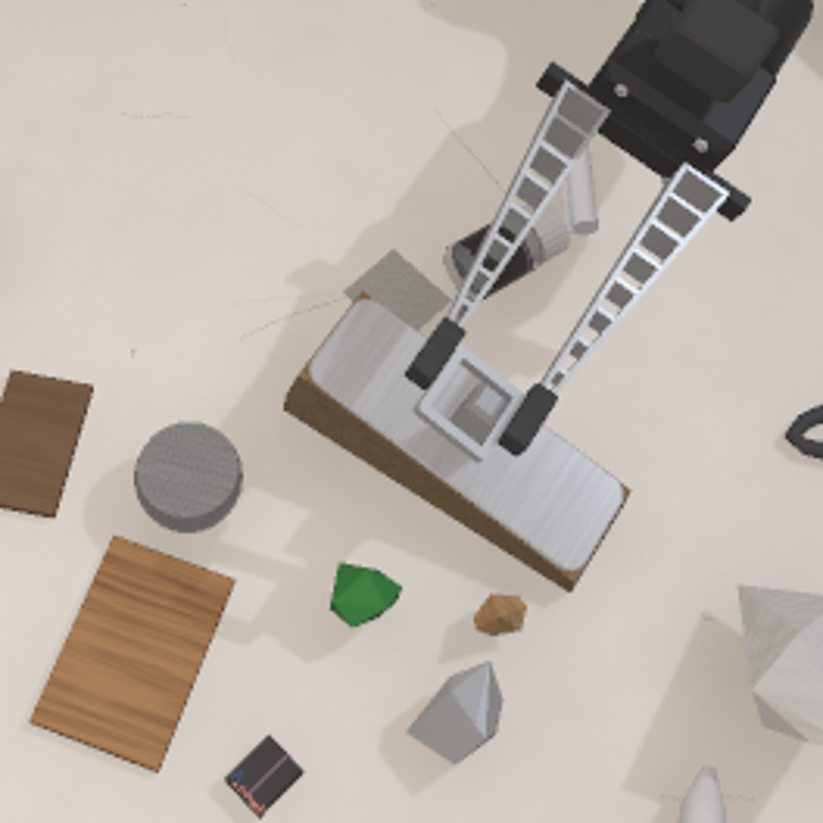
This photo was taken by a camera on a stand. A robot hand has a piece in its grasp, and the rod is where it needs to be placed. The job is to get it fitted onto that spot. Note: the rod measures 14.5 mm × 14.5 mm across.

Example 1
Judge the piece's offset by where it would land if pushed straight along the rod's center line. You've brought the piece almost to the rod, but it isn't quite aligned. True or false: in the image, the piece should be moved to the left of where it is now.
False

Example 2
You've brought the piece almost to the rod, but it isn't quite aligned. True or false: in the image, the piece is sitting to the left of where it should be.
True

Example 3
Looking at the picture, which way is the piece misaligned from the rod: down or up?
Down

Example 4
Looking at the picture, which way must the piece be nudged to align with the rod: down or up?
Up
